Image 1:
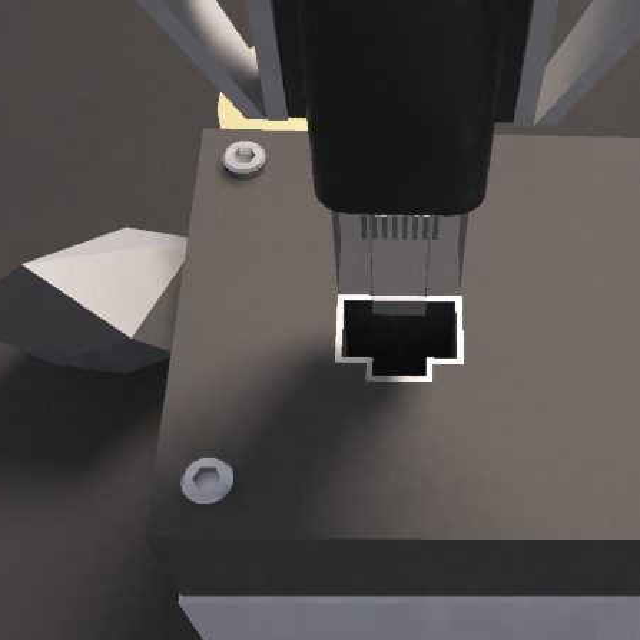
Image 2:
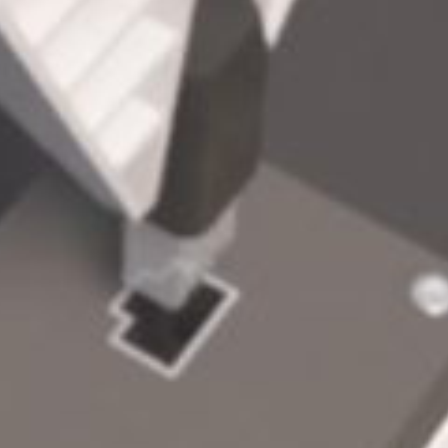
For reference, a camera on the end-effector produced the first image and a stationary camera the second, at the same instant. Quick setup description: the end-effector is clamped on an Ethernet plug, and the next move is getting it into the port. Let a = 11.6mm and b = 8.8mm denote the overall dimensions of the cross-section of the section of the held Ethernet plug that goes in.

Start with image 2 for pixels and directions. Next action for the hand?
It's lined up and straight, so push it straight in.
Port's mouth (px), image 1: (399,329)
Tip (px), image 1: (399,269)
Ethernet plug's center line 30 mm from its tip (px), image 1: (402,17)
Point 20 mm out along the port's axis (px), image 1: (401,209)
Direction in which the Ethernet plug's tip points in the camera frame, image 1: [-0.05, 0.49, 0.87]
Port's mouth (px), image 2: (174,316)
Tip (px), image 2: (178,260)
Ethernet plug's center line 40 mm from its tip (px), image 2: (193,25)
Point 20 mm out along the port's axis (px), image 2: (180,211)
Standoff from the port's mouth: 10.8 mm
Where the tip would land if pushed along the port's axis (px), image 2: (175,316)
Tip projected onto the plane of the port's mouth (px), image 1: (398,328)
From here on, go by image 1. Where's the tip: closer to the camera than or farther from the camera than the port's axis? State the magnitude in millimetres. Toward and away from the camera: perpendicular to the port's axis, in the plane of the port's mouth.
Farther, 0.1 mm
